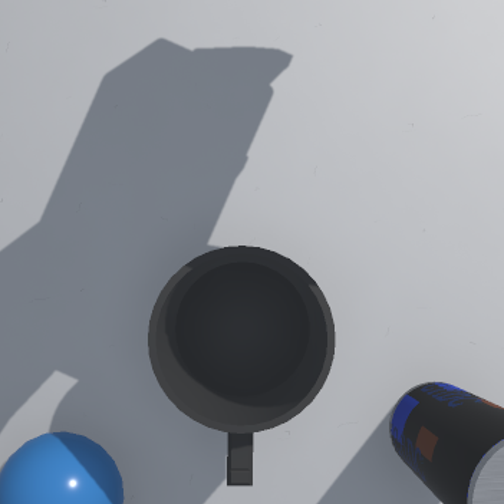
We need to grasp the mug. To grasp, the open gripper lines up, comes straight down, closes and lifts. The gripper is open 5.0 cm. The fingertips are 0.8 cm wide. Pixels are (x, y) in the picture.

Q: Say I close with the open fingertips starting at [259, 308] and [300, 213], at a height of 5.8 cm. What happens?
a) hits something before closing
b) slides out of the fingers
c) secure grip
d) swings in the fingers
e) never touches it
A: c
